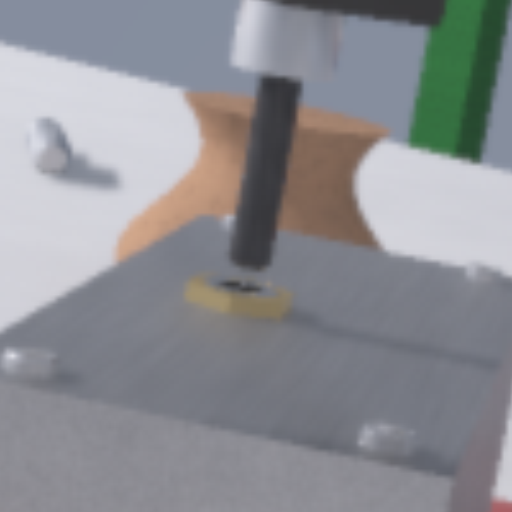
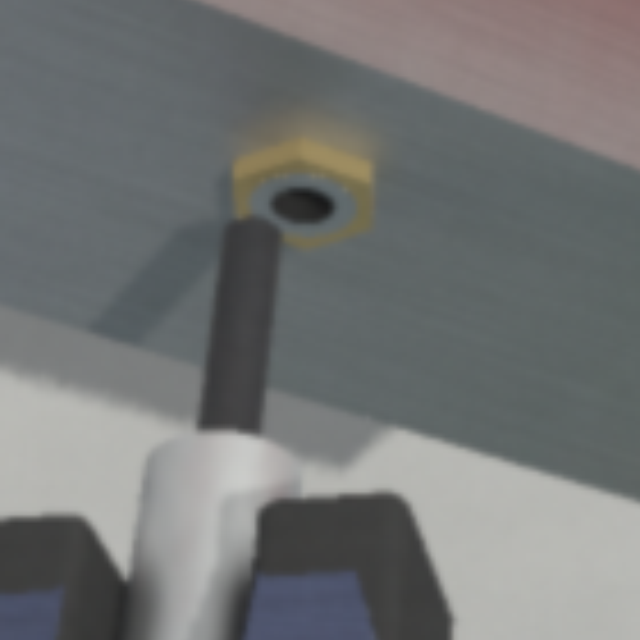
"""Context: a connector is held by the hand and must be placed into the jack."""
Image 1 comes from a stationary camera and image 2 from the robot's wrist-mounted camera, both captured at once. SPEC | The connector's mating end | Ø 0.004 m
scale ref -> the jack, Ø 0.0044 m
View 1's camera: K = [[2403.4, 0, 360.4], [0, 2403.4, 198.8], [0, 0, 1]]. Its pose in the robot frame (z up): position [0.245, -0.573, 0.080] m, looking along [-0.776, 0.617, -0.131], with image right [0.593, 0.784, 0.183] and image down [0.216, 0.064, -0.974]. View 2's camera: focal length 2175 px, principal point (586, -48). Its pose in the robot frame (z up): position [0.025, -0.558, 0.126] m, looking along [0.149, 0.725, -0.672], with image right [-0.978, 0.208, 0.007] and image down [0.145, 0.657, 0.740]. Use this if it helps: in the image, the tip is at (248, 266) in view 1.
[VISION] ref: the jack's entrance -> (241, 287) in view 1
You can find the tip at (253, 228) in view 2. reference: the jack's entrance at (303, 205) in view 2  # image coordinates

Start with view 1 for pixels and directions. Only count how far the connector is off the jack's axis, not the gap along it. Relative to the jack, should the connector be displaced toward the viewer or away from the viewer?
Away from the viewer

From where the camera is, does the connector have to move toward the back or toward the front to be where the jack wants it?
back
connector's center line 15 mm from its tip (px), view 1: (276, 104)
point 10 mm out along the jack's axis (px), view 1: (260, 181)
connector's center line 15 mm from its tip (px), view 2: (229, 428)
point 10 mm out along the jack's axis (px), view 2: (290, 332)
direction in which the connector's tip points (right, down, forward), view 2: [0.00, -0.73, 0.68]
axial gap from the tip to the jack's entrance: 3 mm
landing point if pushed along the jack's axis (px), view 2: (257, 197)
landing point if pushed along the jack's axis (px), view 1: (243, 293)
